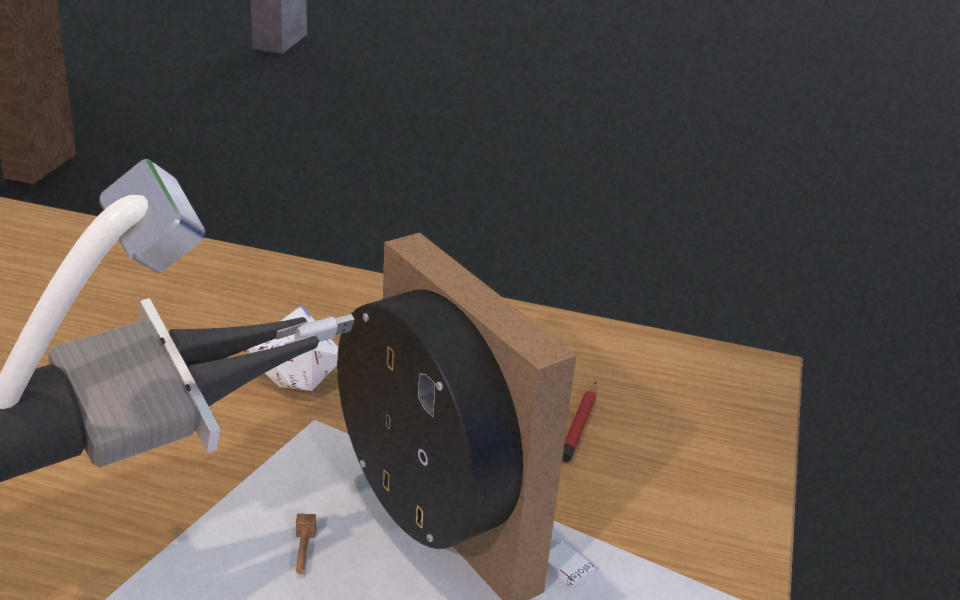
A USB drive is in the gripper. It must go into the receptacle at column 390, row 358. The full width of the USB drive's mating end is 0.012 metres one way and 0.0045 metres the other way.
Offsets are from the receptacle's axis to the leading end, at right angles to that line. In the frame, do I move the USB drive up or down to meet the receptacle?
down

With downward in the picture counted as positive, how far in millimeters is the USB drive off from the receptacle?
-28 mm

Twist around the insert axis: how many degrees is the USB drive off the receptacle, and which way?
20.7°, clockwise

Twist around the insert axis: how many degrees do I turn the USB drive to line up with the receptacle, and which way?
20.7°, counterclockwise

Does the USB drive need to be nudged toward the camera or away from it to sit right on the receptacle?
Toward it

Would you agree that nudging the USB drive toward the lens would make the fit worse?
No

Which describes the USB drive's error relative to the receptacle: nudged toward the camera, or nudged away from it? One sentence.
It's nudged away from the camera.

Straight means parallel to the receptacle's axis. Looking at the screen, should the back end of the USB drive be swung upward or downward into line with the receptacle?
downward
